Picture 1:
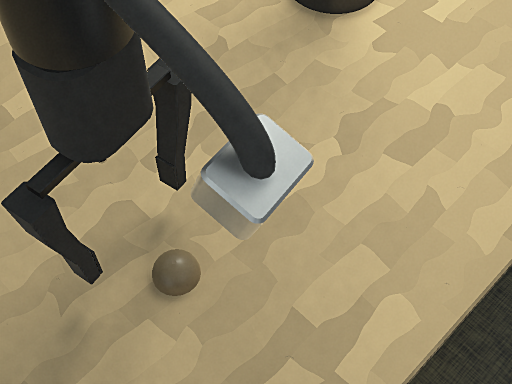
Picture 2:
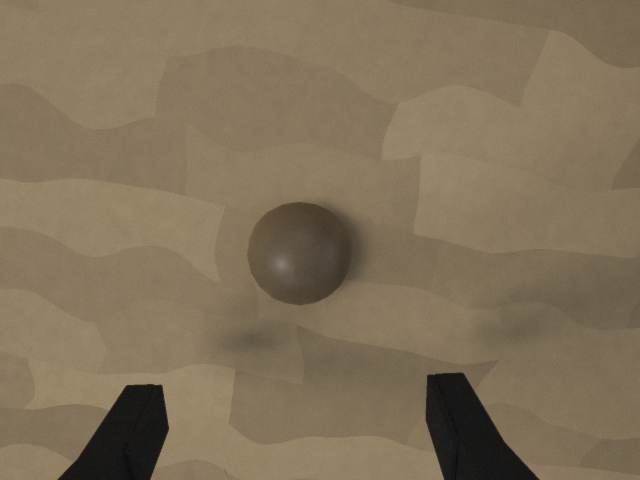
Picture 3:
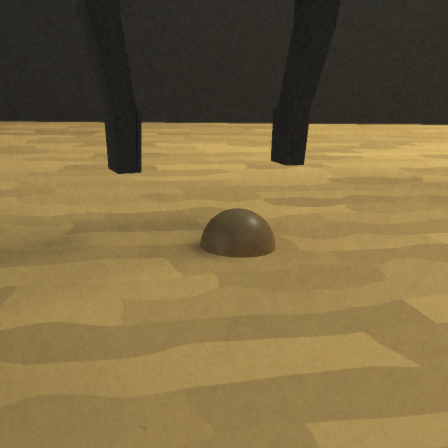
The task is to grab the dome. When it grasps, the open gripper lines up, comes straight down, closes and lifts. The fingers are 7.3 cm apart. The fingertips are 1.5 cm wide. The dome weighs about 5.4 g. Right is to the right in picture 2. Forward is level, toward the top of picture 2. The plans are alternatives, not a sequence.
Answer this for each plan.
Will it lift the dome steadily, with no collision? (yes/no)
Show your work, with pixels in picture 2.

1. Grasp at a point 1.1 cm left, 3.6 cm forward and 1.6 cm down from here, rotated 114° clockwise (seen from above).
Open fingertips: [215, 363] and [304, 143]
Their height above the table: 1.3 cm
Way in: clear.
The fingers overlap it by 0.3 cm from their tips.
They meet a corner or a slope.
That's too steep for friction to hold.
Answer: no

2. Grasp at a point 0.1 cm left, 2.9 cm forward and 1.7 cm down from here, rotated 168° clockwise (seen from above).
Open fingertips: [172, 309] and [414, 251]
Their height above the table: 1.2 cm
Way in: clear.
The fingers overlap it by 0.4 cm from their tips.
They meet a corner or a slope.
That's too steep for friction to hold.
Answer: no
